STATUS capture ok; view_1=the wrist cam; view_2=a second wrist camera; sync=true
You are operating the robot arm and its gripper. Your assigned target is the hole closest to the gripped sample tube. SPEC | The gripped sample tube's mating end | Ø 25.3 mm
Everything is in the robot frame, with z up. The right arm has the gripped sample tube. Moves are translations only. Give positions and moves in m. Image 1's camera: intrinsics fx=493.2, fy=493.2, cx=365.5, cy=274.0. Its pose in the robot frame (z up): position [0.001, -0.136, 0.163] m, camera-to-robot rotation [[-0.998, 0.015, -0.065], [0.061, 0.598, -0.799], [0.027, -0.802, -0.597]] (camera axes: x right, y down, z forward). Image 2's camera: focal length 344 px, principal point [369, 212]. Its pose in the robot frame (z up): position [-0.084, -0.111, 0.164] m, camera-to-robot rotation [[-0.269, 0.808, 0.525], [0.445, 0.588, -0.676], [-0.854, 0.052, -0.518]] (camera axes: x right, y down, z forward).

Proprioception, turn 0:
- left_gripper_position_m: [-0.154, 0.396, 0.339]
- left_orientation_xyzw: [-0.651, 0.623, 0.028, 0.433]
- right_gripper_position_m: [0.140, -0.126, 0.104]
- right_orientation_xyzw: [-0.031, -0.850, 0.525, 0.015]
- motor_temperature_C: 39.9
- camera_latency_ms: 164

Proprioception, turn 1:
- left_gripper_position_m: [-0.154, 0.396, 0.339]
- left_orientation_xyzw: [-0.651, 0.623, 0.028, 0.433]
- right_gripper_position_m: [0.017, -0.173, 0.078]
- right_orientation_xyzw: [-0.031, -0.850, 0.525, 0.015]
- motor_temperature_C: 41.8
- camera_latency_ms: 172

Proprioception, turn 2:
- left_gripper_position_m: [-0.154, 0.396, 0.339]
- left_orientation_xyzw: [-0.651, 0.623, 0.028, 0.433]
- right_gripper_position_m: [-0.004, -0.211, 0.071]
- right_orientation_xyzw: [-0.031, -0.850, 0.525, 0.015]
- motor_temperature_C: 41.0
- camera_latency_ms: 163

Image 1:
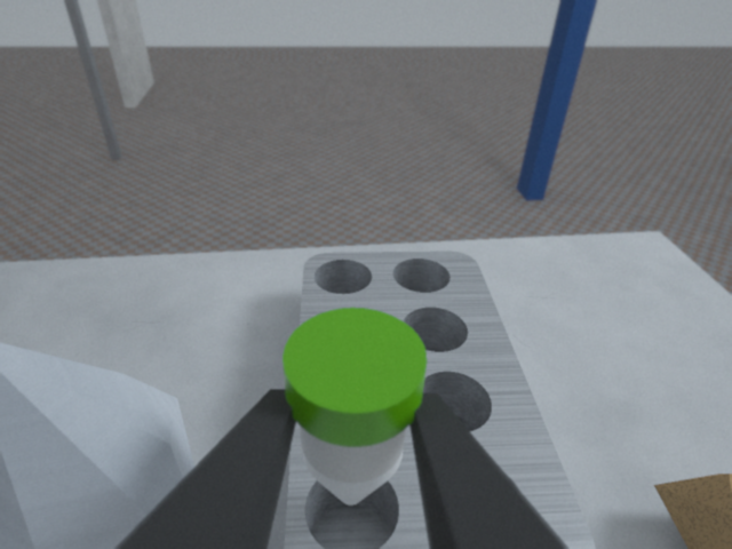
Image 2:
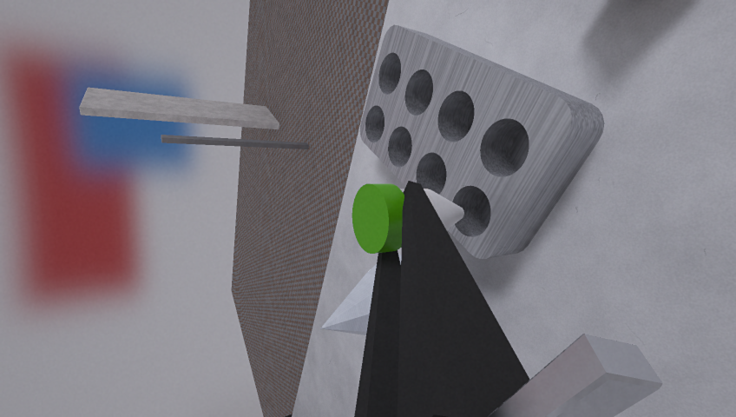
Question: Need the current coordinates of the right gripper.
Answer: [-0.004, -0.211, 0.071]
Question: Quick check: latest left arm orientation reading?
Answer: [-0.651, 0.623, 0.028, 0.433]
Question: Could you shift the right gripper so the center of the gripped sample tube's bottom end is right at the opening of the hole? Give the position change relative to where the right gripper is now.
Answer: [0.000, 0.000, -0.007]
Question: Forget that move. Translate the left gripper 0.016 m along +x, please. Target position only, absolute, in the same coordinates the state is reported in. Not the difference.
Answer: [-0.138, 0.396, 0.339]
